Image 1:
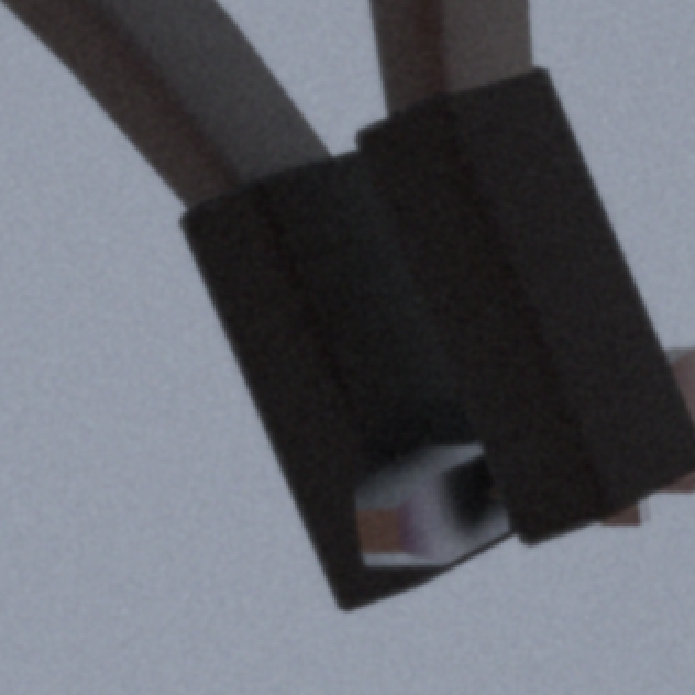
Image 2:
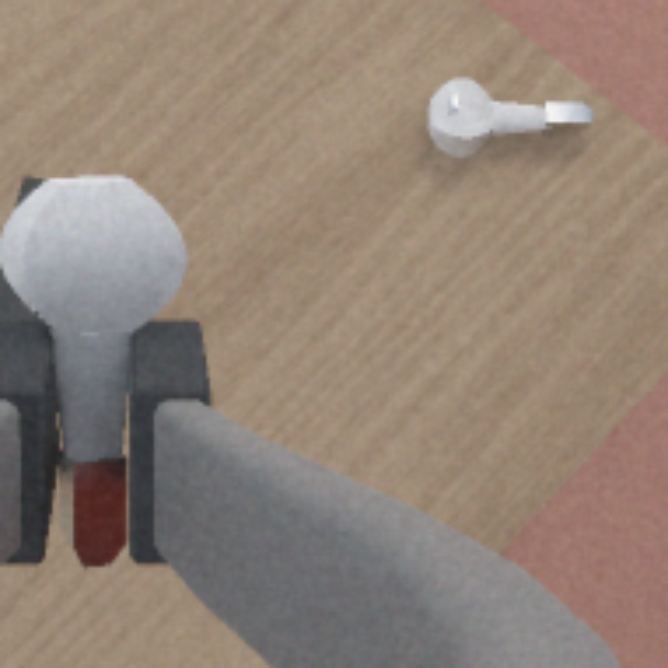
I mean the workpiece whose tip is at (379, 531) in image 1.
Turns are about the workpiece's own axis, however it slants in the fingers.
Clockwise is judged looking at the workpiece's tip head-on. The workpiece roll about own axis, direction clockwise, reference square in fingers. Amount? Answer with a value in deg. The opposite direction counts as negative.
17
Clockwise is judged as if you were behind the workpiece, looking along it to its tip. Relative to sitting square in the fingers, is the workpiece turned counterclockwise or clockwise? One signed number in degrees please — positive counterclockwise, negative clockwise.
17
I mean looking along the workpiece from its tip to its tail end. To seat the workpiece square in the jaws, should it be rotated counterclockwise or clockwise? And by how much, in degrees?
17° counterclockwise
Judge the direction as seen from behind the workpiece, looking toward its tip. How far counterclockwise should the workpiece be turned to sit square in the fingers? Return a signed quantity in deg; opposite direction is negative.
-17
